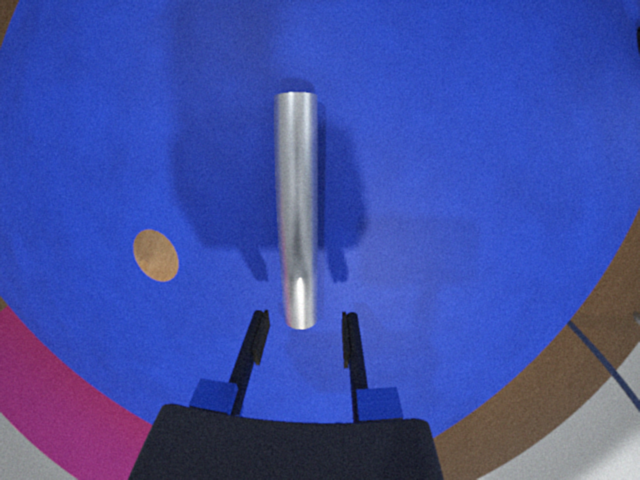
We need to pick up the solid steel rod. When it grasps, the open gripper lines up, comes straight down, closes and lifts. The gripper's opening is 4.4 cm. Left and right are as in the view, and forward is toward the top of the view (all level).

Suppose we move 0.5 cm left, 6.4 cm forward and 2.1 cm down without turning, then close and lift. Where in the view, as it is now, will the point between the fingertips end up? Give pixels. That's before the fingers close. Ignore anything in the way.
(296, 205)

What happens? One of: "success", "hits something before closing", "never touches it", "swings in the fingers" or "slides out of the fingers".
success
